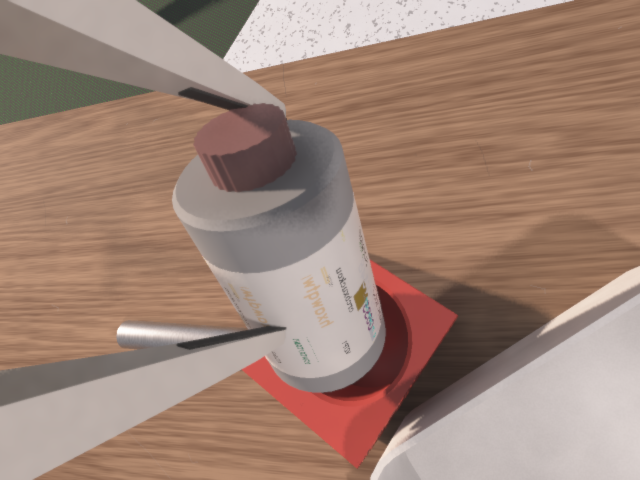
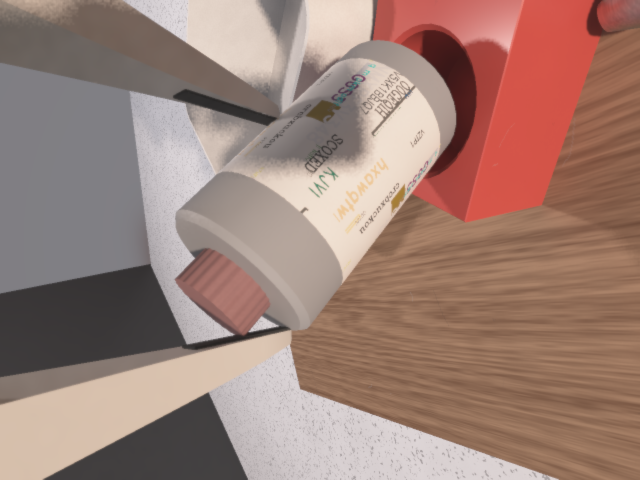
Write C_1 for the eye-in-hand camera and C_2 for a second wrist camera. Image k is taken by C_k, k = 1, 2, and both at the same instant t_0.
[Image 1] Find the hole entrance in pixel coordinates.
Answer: [345, 337]

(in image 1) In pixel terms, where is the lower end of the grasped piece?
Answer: [326, 337]

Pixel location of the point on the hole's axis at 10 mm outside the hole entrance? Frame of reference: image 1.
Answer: [340, 338]

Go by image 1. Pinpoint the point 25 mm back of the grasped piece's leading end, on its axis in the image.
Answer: [311, 302]

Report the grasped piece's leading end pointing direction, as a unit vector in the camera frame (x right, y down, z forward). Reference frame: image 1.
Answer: [0.24, 0.70, 0.67]

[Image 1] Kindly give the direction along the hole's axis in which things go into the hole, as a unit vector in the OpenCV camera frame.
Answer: [0.31, 0.18, 0.93]

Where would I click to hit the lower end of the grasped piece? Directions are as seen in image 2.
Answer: [395, 103]

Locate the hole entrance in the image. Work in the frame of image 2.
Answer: [416, 105]

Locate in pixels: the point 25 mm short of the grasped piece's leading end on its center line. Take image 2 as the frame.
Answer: [359, 142]

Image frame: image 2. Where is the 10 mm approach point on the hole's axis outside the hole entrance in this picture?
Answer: [398, 106]

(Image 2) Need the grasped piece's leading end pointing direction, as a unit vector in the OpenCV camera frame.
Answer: [0.59, -0.70, 0.40]

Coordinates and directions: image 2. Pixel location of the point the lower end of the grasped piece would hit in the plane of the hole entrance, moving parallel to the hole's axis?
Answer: [424, 102]

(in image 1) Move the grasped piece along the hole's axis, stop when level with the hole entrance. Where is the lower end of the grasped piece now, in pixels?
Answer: [336, 336]

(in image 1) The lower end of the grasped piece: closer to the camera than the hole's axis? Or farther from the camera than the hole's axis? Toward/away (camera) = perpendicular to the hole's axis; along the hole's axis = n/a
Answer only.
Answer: farther

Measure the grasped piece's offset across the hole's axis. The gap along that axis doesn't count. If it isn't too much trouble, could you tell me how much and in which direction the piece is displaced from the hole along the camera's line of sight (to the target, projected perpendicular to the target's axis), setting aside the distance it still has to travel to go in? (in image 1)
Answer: 4.6 mm away from the camera

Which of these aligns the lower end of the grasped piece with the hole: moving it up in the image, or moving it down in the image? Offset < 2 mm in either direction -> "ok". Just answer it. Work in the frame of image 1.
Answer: ok

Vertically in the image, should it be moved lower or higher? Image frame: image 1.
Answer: Lower

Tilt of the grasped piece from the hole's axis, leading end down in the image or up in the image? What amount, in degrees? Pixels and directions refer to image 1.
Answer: 34 deg down

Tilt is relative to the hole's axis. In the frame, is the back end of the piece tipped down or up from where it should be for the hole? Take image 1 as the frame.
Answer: up

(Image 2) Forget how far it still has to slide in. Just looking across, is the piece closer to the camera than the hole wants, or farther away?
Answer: closer
